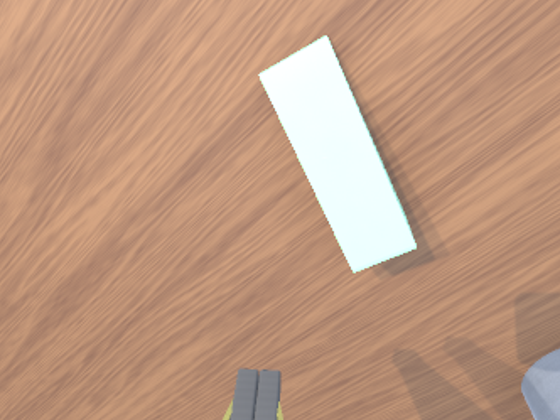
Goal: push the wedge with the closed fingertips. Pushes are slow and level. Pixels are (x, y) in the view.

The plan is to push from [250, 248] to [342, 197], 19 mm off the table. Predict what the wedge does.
It slides along with almost no turn.
